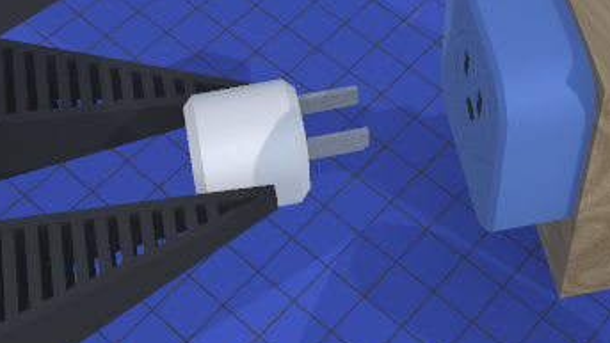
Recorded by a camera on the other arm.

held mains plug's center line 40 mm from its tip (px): [203, 157]
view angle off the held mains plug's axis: 83°
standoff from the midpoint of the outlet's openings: 0.0287 m
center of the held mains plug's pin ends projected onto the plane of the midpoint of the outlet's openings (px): [474, 108]
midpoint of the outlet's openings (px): [471, 95]
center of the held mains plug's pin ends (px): [363, 127]

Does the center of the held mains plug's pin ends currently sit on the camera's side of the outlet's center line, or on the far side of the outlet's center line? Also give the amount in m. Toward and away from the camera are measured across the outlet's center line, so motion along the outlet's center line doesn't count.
Can't tell exactly from this view: probably between 0.0070 m to the camera's side and 0.0030 m to the far side. I'd look again from closer, or from another side.

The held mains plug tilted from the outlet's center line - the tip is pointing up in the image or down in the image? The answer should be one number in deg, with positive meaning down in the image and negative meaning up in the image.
-1
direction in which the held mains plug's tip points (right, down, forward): [0.97, -0.15, 0.18]
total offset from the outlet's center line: 0.0034 m
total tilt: 1°
